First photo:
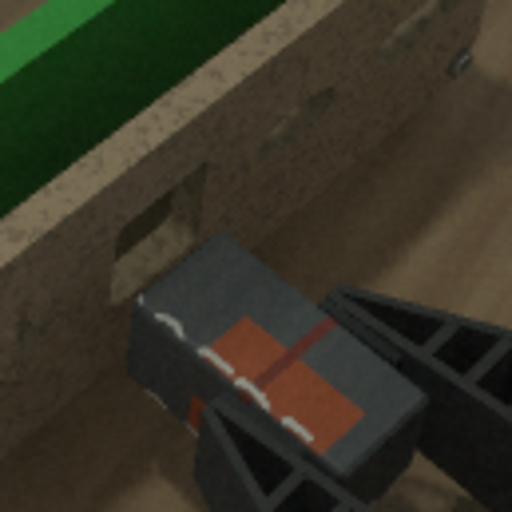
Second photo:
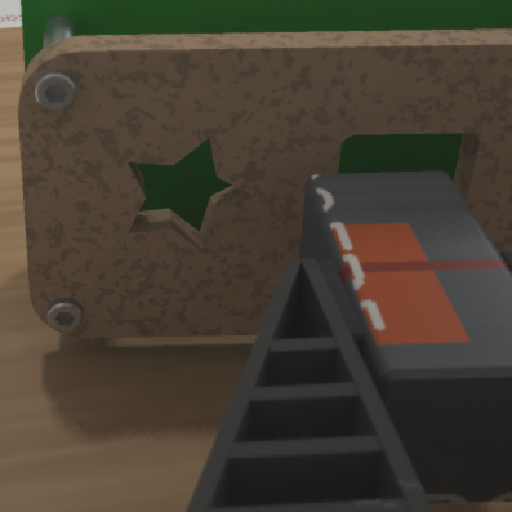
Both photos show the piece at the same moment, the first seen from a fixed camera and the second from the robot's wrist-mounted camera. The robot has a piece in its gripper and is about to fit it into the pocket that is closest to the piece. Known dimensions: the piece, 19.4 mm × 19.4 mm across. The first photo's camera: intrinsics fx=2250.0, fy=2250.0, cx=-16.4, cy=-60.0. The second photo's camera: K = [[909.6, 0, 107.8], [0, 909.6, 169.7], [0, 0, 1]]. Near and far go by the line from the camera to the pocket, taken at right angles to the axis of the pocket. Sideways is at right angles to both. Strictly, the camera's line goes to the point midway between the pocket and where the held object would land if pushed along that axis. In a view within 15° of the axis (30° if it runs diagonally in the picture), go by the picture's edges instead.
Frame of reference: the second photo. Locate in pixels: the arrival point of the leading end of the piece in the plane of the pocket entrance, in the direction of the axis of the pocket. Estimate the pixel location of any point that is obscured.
(352, 195)
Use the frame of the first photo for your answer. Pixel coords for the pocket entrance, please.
(158, 236)
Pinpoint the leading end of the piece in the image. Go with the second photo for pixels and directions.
(369, 229)
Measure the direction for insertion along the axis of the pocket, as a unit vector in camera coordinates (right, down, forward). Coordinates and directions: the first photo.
[-0.70, -0.52, 0.50]
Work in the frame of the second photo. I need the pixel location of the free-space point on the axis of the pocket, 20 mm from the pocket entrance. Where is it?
(447, 272)
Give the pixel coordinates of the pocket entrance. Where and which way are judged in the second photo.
(401, 193)
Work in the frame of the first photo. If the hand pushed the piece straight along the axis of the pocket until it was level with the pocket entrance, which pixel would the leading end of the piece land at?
(125, 263)
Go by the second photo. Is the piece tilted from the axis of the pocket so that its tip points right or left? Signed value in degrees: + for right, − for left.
1
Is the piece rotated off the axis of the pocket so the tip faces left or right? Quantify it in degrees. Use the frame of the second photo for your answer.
1 degree right
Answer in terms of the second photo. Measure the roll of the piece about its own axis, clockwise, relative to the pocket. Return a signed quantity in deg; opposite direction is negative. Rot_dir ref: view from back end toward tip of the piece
-1
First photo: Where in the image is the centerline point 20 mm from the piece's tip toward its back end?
(273, 385)
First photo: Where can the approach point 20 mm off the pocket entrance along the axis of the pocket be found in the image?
(258, 314)
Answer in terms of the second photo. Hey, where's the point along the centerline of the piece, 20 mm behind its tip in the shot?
(410, 321)
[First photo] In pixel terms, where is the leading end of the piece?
(171, 300)
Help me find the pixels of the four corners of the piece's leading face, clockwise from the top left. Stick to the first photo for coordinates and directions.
(133, 299), (218, 230), (207, 301), (125, 369)
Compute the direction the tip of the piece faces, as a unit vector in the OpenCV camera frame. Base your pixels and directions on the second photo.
[0.00, -0.50, 0.87]
